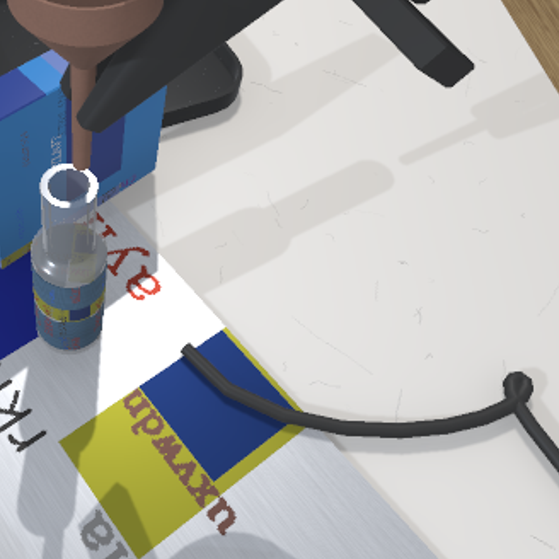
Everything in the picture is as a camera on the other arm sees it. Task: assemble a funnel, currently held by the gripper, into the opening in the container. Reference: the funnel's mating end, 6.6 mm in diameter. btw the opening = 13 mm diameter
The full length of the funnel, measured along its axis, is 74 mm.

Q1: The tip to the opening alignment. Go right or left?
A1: left

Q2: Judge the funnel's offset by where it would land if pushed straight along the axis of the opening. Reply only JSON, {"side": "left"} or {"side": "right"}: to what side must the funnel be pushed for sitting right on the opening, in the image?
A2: {"side": "left"}

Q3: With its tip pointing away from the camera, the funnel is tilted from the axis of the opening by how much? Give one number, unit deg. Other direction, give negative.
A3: +3

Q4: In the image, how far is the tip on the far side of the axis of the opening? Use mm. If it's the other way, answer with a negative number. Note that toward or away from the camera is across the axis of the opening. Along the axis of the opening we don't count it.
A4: +1.8

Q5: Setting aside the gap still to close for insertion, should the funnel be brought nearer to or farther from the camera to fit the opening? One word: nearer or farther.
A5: nearer

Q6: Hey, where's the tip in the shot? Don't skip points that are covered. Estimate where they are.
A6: (81, 164)

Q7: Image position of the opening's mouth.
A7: (68, 185)

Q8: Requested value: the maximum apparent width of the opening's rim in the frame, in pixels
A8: 42 px

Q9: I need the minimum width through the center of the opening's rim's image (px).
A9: 33 px

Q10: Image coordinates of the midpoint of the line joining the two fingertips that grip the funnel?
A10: (77, 109)

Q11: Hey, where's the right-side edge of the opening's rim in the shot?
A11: (90, 185)

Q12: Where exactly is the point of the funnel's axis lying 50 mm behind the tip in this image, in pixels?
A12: (84, 38)

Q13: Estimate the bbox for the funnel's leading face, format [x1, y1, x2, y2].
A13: [72, 157, 90, 171]

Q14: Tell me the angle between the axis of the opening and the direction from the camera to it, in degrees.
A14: 39°

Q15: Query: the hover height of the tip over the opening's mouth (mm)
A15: 7.9 mm

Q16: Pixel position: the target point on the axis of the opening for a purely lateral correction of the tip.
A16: (68, 168)

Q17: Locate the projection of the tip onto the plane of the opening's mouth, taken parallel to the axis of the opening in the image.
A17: (81, 180)
